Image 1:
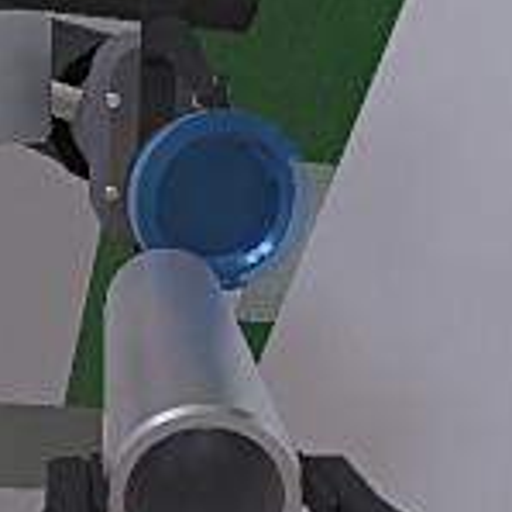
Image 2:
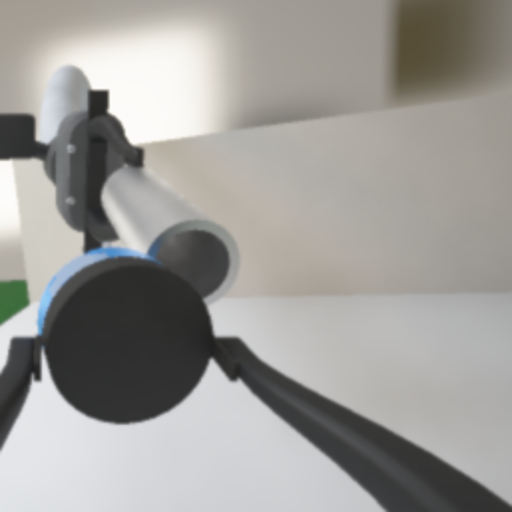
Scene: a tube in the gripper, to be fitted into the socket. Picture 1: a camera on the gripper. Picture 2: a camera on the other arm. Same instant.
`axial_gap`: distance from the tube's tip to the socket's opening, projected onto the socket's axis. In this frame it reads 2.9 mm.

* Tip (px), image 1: (164, 306)
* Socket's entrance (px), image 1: (223, 202)
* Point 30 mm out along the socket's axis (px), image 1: (256, 213)
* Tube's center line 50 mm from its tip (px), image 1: (178, 374)
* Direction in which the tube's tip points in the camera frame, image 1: [0.04, -0.35, 0.93]
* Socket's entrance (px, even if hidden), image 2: (110, 319)
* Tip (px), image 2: (191, 266)
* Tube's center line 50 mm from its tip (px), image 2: (156, 224)
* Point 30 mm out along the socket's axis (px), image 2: (91, 293)
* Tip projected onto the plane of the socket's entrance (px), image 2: (194, 269)
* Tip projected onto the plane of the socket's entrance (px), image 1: (162, 304)
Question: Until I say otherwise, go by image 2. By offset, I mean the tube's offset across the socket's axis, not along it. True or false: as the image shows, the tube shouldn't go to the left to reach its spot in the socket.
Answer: False
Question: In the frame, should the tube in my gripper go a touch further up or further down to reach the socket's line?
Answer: down
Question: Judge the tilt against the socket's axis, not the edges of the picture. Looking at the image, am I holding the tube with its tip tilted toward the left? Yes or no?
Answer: Yes
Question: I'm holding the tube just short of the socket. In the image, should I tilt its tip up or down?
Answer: Up
